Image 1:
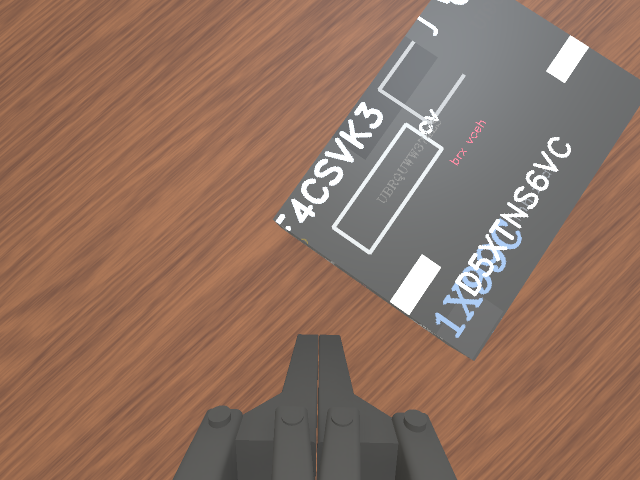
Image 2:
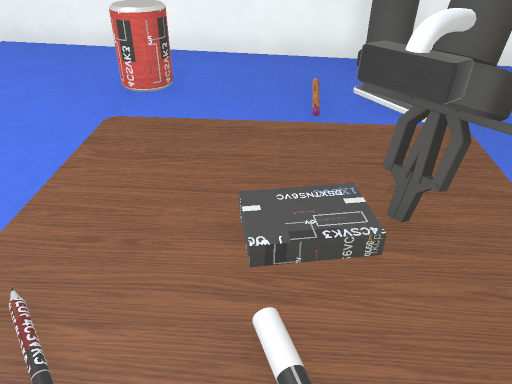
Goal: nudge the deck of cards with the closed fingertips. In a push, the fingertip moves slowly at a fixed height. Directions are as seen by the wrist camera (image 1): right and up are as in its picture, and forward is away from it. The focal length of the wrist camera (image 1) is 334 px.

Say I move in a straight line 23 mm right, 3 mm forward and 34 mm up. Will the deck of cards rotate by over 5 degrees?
No.

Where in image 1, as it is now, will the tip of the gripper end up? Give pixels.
(389, 246)

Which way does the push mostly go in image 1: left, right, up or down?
up
